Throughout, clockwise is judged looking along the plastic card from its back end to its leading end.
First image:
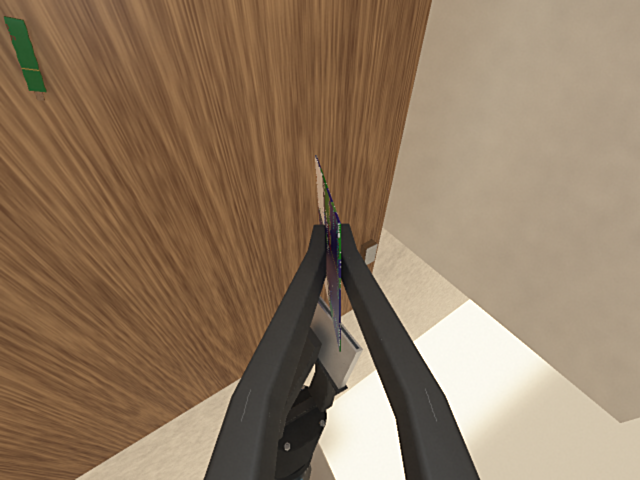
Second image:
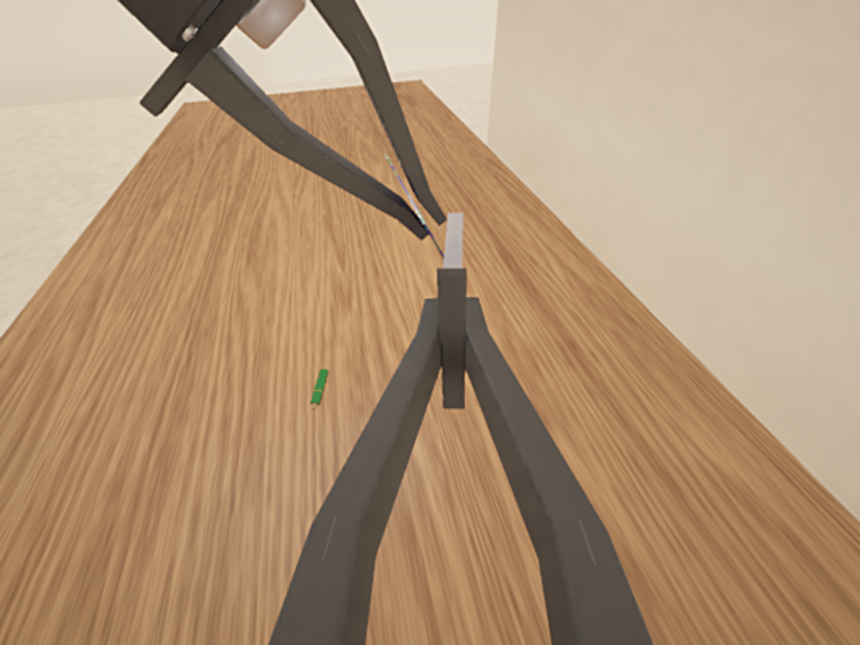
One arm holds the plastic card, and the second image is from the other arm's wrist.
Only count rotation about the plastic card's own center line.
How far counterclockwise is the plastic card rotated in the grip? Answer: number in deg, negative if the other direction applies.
10
